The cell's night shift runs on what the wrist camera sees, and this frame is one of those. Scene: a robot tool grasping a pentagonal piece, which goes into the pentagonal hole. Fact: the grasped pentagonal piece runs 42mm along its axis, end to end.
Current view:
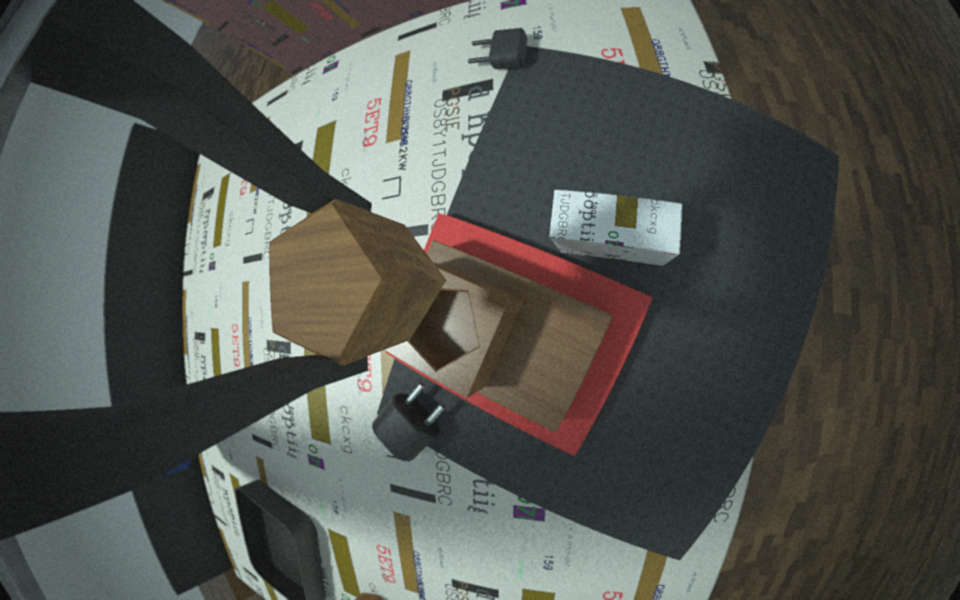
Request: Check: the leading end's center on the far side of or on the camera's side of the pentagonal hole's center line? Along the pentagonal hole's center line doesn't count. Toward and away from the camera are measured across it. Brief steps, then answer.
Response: Leading end at (391, 283), pentagonal hole at (439, 326)
Gap along the axis ≈ 44.7 mm
Pushed straight in, it lands at (447, 289)
Its miss has a component of 7.6 px towards the camera
Scale that way ≈ 1.94 px/mm
Offset = 7.6 / 1.94 = 3.9 mm
Final answer: Camera's side

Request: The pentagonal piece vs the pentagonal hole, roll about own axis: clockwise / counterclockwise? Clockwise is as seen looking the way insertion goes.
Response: Counterclockwise

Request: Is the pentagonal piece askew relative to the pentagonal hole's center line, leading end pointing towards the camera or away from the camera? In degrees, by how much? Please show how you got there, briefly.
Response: If it were straight, the pentagonal piece would be seen about 35° from end-on
It's seen about 27° from end-on
Its tail end leans 35 - 27 = 8° towards the camera, so its leading end points away from the camera
Final answer: Away, 8°

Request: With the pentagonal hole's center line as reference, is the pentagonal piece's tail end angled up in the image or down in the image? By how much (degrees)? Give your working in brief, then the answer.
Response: Leading end at (391, 283)
30 mm back along its center line: (340, 283)
If it were straight, that would be at (329, 276)
The difference has a component of 7.5 px down in the image
At about 3.71 px/mm, that's 7.5 / 3.71 = 2.0 mm
Its tail end leans asin(2.0 / 30) = 4° that way, so its leading end points up in the image
Final answer: Down, 4°

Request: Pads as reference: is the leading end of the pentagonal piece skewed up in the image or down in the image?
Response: Up
